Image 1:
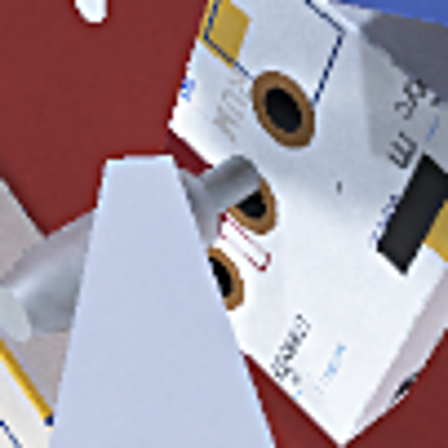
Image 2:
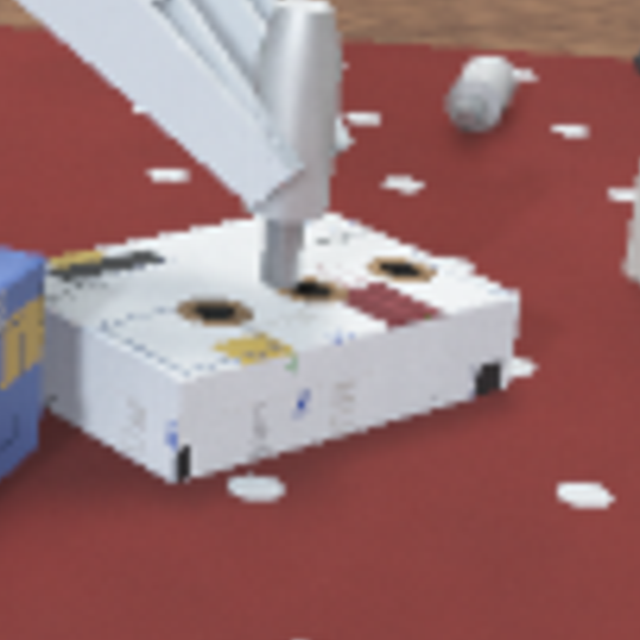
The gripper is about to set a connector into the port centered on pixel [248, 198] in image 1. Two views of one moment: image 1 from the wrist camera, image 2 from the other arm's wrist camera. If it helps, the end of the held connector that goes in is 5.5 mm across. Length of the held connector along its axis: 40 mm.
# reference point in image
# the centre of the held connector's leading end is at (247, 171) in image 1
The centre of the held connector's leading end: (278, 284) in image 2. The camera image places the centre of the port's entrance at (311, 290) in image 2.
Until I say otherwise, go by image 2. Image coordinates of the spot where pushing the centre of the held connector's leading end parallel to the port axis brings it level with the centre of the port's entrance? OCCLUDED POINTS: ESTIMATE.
(277, 299)
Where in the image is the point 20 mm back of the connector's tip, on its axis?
(291, 145)
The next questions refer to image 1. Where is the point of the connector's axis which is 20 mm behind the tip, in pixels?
(134, 239)
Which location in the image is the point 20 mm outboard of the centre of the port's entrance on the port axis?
(139, 268)
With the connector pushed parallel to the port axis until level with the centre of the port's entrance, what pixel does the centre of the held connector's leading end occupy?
(258, 164)
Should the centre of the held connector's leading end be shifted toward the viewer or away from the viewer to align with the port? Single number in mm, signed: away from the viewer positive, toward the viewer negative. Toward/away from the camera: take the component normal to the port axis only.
5.8
